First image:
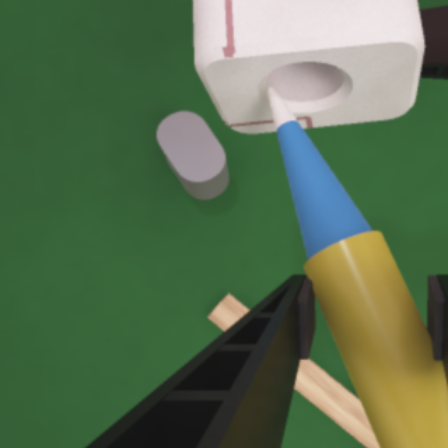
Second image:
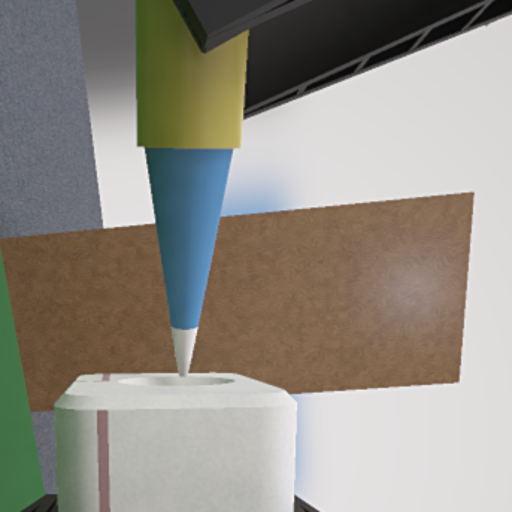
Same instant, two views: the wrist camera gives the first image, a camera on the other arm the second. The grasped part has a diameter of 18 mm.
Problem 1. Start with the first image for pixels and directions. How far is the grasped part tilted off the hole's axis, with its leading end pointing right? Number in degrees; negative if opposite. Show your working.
Leading end at [270, 89]
50 mm back along its center line: [358, 284]
If it were straight, that would be at [286, 303]
The difference has a component of 72.7 px right
At about 4.85 px/mm, that's 72.7 / 4.85 = 15.0 mm
Its rear end leans asin(15.0 / 50) = 17° that way, so its leading end points left
Answer: -17

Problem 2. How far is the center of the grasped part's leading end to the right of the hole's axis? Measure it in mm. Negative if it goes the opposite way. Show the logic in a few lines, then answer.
Leading end at [270, 89], hole at [306, 89]
Gap along the axis ≈ 0.4 mm
Pushed straight in, it lands at [270, 88]
Its miss has a component of 35.2 px left
Scale that way ≈ 4.3 px/mm
Offset = 35.2 / 4.3 = 8.2 mm
Answer: -8.2

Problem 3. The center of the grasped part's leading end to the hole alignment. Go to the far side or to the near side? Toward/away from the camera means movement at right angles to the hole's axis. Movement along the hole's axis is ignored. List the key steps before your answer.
The first image: leading end at [270, 89], hole at [306, 89]
The second image: leading end at [183, 375], hole at [177, 380]
Let g be the gap along the axis, d the offset away from the first image's camera, and s the offset to the right in the first image
s ≈ -8.2 mm
In the first image it looks -0.5 mm out along the axis: 0.85 g + 0.52 d + 0.02 s = -0.5
In the second image it looks 1.3 mm across the axis (right is positive): -1.0 d + 0.02 s = 1.3
Solving: g = 0.5 mm, d = -1.5 mm
Answer: Far side

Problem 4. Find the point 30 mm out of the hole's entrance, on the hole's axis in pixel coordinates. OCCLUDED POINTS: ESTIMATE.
[317, 209]

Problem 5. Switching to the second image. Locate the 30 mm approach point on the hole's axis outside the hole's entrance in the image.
[176, 216]

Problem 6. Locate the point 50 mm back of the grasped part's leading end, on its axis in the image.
[190, 94]

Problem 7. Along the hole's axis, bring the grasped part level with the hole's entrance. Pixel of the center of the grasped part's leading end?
[183, 377]

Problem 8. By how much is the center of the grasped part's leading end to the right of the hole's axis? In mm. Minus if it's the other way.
1.2

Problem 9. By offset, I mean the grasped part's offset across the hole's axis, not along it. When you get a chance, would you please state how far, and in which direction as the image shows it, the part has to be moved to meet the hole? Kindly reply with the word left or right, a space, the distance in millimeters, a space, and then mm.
left 1.2 mm
